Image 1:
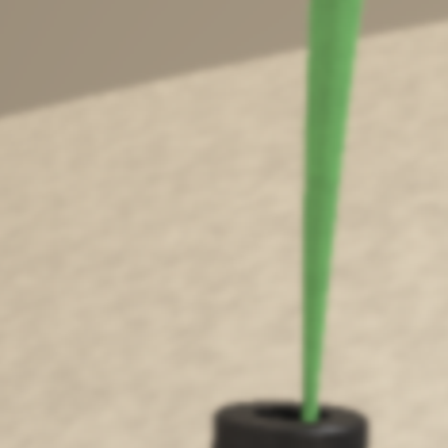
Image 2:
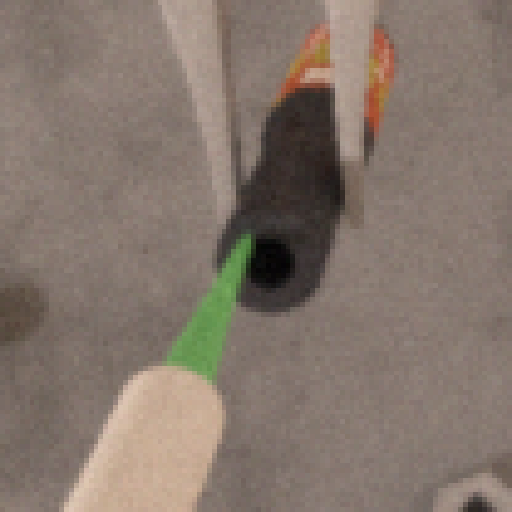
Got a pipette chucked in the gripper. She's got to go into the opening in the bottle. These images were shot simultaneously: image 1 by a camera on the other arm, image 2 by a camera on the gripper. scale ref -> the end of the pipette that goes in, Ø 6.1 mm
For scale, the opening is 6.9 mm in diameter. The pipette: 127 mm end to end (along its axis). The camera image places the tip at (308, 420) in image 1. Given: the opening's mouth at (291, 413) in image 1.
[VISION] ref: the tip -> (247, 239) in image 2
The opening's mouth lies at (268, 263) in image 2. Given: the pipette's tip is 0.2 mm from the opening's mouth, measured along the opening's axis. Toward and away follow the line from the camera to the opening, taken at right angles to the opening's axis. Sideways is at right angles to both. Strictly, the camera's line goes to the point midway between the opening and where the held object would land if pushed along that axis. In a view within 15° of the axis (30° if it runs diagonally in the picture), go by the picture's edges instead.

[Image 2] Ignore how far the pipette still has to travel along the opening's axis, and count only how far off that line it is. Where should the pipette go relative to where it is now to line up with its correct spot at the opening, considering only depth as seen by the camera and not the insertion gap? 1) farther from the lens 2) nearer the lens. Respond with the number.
1

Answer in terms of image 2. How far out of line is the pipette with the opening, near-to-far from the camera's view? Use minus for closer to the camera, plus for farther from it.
-2 mm
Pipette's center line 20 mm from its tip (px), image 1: (322, 180)
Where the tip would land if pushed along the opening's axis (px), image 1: (308, 422)
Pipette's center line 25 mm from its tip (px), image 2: (217, 307)
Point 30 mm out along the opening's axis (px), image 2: (235, 350)
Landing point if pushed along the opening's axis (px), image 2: (247, 239)

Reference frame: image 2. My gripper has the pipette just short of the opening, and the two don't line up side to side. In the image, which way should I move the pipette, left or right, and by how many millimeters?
Right, 4 mm

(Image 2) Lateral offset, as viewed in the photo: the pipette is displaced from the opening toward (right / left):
Left
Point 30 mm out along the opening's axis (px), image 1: (313, 63)
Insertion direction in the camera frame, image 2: [0.04, -0.31, 0.95]

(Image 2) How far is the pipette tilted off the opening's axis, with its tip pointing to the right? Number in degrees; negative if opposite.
0
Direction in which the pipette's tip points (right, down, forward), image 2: [0.04, -0.31, 0.95]

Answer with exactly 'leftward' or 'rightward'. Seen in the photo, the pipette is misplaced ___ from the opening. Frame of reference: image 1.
rightward

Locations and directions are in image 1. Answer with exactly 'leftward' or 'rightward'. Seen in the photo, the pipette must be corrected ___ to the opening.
leftward
